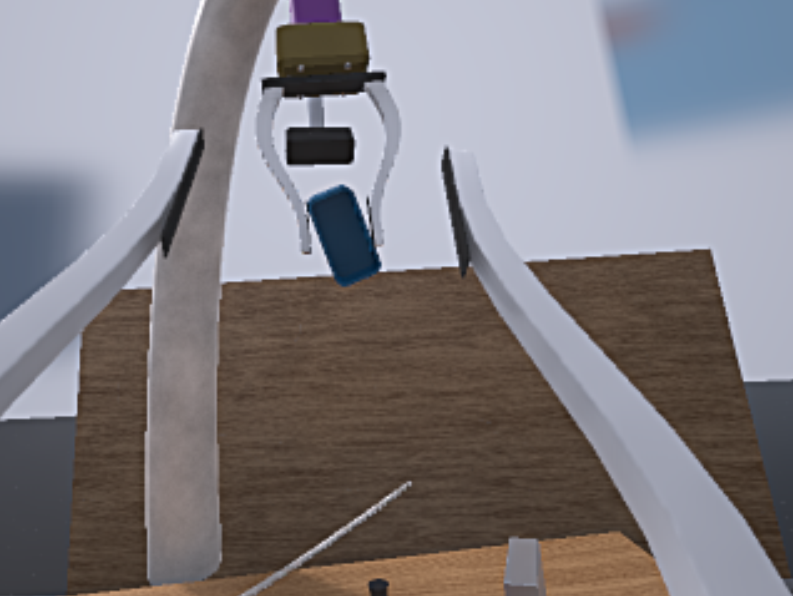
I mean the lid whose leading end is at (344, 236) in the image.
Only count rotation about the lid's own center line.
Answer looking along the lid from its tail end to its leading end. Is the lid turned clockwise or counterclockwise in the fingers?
Clockwise
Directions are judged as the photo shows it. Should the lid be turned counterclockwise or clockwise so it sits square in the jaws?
Clockwise
